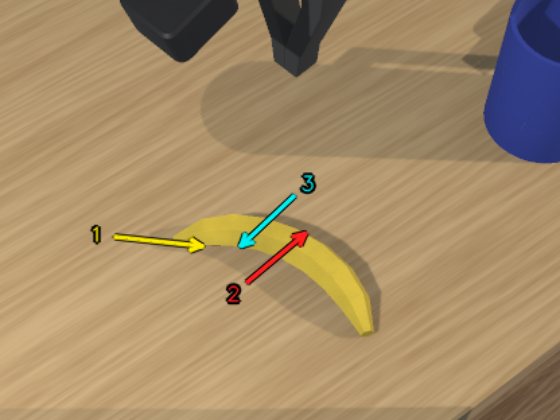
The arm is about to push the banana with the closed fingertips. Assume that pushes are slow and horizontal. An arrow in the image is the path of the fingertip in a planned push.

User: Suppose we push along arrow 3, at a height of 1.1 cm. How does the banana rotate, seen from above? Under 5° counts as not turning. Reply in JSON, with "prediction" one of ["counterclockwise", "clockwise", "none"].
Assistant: {"prediction": "counterclockwise"}
